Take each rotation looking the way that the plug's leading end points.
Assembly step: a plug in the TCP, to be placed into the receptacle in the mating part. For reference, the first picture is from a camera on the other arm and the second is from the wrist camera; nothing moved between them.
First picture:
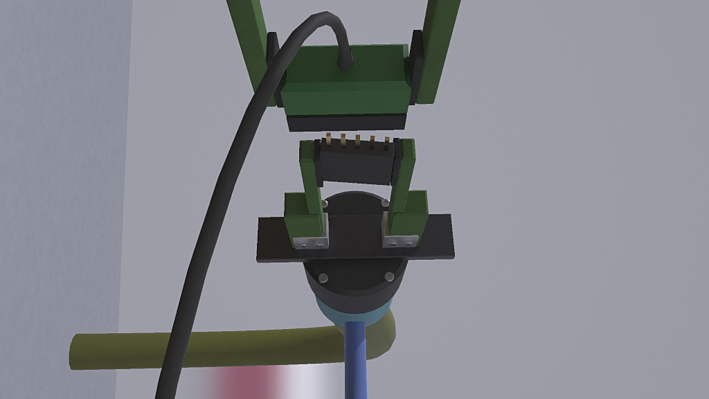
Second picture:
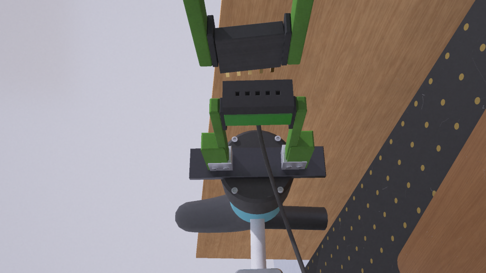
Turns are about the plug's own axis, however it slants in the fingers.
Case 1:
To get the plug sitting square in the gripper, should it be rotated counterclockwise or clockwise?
clockwise
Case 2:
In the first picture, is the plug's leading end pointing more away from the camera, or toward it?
toward
